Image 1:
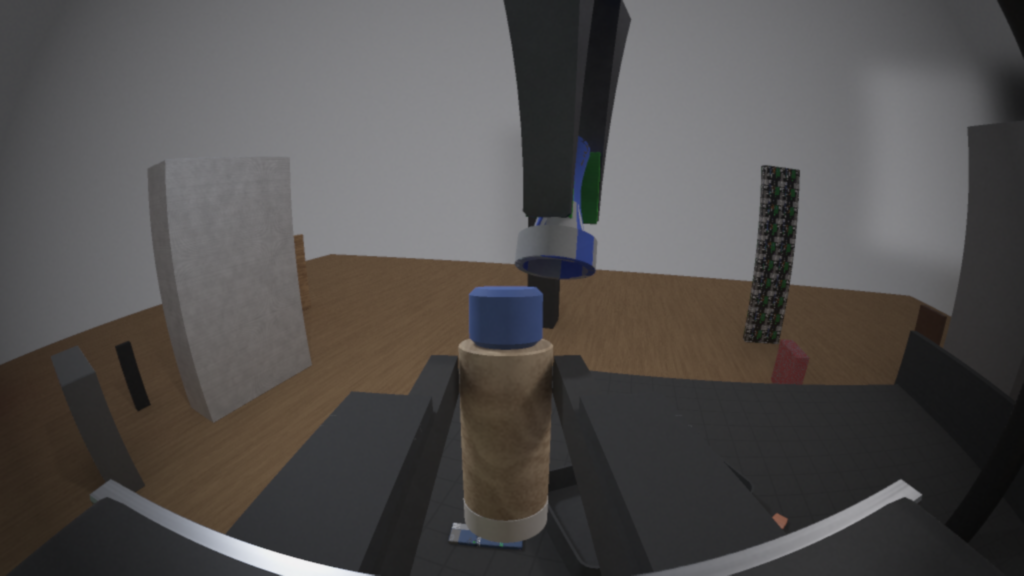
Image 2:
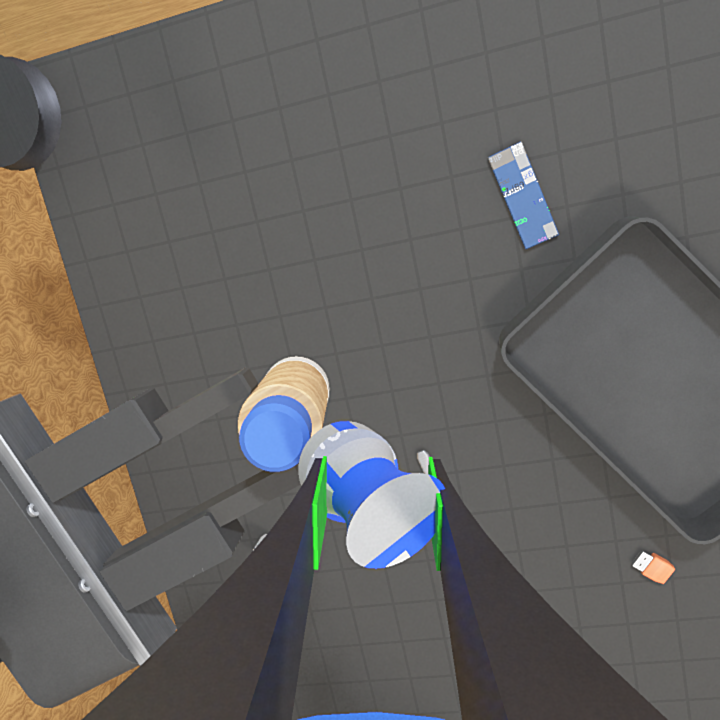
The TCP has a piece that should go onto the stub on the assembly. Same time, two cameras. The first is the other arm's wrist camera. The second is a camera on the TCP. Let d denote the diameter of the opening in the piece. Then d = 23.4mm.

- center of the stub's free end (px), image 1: (505, 287)
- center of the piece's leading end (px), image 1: (554, 269)
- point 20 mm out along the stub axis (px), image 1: (505, 223)
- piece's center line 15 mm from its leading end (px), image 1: (558, 229)
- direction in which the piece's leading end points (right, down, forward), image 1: [-0.12, 0.97, -0.23]
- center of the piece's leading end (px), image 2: (343, 465)
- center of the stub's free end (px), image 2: (273, 439)
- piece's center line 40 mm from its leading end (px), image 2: (386, 509)
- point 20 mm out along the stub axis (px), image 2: (265, 458)
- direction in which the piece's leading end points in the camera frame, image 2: [-0.31, -0.10, 0.95]
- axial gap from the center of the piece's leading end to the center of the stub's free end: 6 mm
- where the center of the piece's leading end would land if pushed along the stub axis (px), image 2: (343, 460)
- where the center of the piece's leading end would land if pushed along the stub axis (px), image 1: (554, 285)

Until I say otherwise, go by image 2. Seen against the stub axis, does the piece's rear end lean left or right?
right

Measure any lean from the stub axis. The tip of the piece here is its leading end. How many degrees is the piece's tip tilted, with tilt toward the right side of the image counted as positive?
-16°

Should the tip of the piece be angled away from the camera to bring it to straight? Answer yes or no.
no

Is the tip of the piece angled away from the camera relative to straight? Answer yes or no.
yes

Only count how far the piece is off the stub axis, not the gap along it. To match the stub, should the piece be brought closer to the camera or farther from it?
Closer

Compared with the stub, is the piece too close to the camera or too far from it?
Too far

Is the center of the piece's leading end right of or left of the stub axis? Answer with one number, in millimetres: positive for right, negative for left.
24

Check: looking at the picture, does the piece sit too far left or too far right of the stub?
Too far right
